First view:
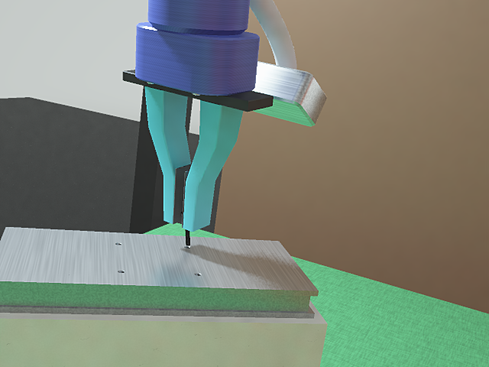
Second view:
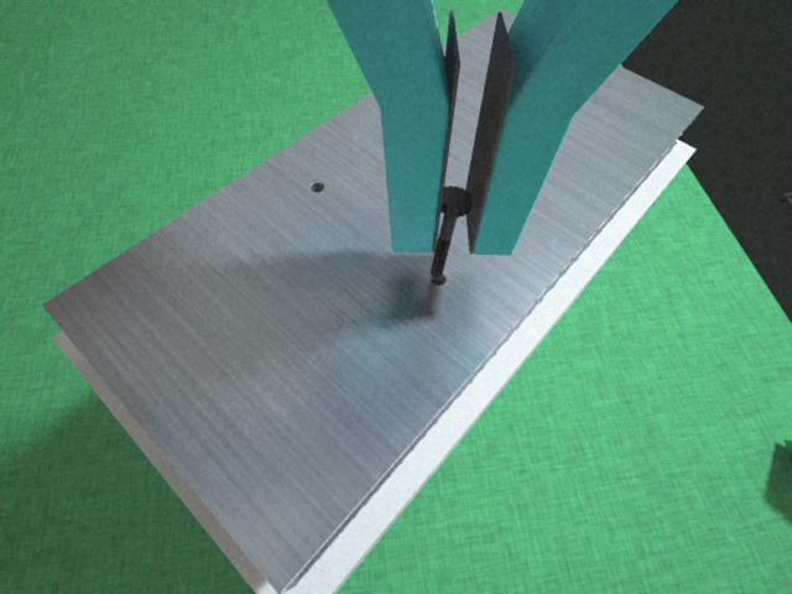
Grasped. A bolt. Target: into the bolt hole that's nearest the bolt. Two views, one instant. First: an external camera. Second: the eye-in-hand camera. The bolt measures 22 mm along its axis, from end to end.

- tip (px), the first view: [188, 244]
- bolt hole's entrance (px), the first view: [187, 247]
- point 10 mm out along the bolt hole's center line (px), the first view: [189, 232]
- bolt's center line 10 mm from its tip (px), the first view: [187, 230]
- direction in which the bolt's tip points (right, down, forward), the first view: [0.01, 0.94, 0.34]
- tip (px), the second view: [436, 273]
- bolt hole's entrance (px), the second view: [438, 278]
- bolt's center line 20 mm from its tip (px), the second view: [453, 205]
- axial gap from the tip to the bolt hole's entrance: 0.18 cm
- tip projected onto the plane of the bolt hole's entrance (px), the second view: [435, 277]
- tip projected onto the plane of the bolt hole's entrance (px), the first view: [187, 247]

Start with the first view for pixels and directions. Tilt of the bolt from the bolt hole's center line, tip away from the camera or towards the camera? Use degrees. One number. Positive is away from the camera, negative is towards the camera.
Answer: 5

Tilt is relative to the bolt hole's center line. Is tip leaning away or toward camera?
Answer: away

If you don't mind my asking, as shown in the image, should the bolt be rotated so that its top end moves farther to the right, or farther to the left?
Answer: Its top end should move 9° farther to the right.

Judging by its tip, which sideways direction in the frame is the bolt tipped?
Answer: Right

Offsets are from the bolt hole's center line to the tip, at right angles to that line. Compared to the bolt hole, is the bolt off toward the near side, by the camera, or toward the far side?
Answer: Toward the near side, 0.7 mm.

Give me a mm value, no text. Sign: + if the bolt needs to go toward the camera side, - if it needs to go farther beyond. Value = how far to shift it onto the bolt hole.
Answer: -0.7
